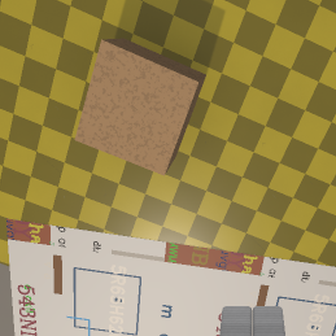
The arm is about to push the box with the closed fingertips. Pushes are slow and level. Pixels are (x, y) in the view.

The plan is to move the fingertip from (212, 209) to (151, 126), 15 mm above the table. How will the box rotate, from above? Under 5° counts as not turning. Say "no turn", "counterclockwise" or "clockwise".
clockwise
